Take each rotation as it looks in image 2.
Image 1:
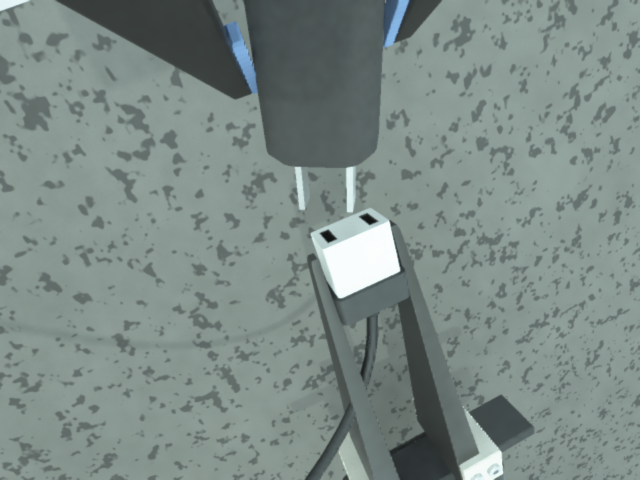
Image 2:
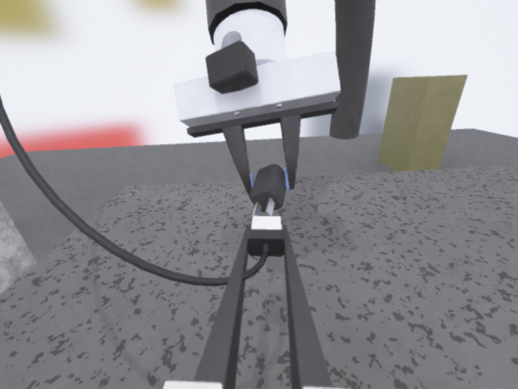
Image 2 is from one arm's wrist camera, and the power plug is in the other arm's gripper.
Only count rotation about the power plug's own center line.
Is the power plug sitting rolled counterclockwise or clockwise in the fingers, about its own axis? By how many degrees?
counterclockwise, 22 deg

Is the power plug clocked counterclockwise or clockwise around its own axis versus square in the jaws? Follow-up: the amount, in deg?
counterclockwise, 22 deg

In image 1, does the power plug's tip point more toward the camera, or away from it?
away
